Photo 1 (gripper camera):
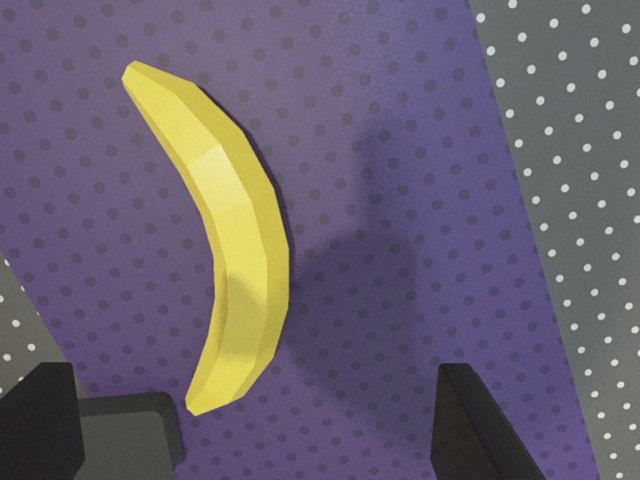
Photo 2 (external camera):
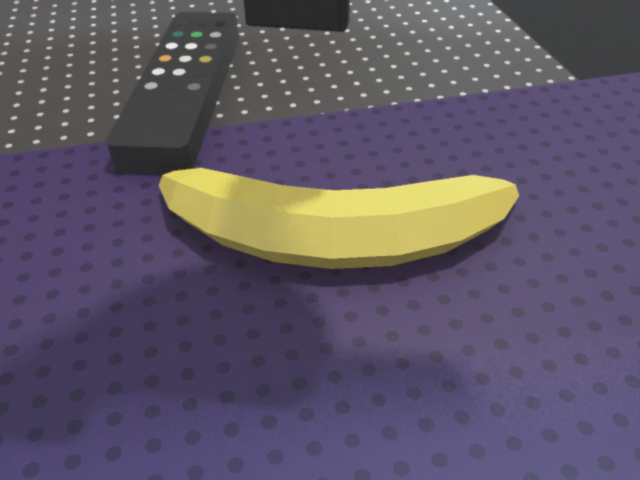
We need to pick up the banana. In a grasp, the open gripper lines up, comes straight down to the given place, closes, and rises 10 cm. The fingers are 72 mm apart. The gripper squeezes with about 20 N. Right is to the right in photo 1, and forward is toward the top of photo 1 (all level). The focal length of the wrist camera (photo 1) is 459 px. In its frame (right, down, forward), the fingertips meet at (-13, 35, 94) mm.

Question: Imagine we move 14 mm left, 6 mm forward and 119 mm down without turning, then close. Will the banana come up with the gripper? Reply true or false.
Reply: true

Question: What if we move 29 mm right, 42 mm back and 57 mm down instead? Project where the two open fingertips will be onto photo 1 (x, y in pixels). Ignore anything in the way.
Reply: (261, 414) and (467, 415)

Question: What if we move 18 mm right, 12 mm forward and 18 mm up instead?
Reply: (127, 415) and (574, 415)

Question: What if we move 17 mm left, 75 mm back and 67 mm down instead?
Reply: (147, 472) and (333, 472)

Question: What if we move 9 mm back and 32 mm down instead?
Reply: (140, 369) and (402, 370)

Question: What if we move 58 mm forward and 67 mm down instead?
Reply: (159, 115) and (390, 119)

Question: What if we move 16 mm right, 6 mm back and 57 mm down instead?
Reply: (217, 319) and (436, 320)
